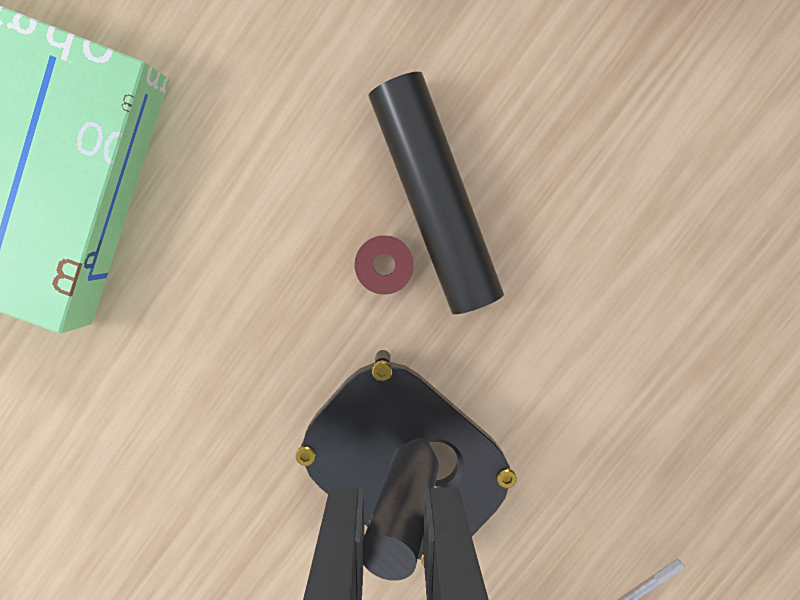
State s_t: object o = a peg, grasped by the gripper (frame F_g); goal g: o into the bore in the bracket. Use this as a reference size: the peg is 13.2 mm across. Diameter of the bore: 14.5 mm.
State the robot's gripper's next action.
Swing the peg's rear end 16° right and 13° closer to the camera, pivoting on its leading end. Shift the peg 3.3 mm right and 9.9 mm farther from the camera. Then push it straight in.
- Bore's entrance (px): (435, 466)
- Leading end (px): (420, 445)
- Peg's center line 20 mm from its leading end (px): (406, 493)
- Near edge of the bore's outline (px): (431, 444)
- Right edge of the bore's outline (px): (458, 462)
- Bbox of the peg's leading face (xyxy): [411, 438, 429, 453]
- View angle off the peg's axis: 38°
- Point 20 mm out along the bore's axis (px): (441, 497)
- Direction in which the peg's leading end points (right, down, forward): [0.21, -0.37, 0.90]
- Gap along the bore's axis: 6.6 mm
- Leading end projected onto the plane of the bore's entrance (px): (419, 437)
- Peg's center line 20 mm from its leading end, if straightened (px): (425, 475)
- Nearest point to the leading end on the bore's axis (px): (437, 475)
